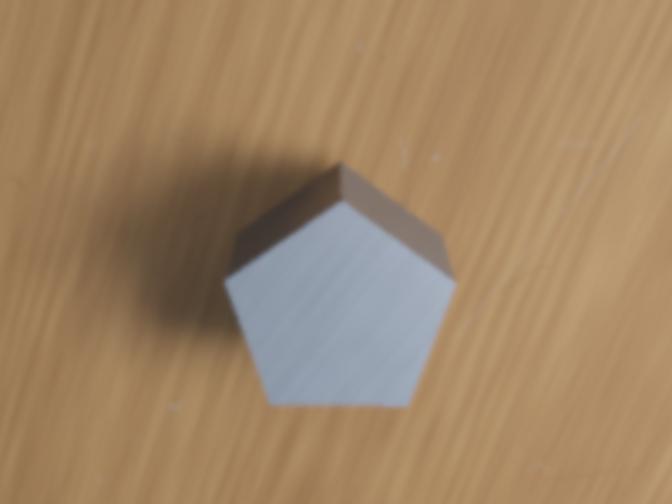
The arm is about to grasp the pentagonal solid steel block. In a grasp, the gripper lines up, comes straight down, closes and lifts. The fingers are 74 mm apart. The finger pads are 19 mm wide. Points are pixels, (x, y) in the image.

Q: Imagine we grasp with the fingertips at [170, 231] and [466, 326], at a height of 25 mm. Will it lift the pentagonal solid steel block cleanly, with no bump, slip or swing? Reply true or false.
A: true
